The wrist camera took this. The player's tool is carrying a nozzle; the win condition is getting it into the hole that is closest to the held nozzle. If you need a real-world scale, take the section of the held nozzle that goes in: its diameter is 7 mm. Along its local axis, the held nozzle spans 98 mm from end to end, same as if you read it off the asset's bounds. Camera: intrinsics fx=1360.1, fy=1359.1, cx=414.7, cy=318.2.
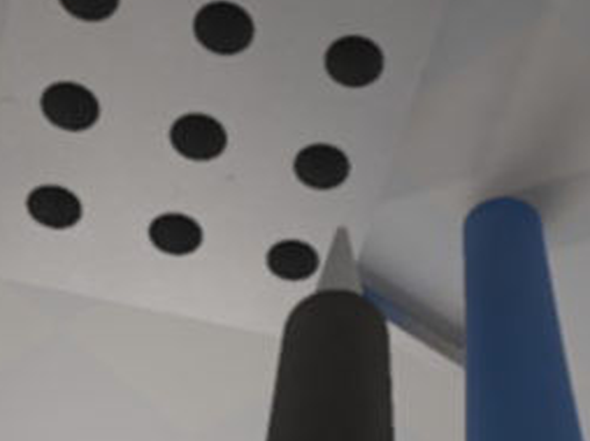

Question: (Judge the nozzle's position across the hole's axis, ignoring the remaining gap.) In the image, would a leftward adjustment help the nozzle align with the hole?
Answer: No
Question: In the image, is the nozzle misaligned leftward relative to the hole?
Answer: Yes
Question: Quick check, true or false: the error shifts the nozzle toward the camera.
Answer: False
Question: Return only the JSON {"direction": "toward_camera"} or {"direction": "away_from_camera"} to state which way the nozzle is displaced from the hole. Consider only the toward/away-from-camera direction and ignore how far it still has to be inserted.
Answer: {"direction": "away_from_camera"}
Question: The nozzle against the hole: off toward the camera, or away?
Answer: away
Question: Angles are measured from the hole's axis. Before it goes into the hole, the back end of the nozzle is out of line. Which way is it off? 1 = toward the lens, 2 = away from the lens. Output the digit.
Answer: 1
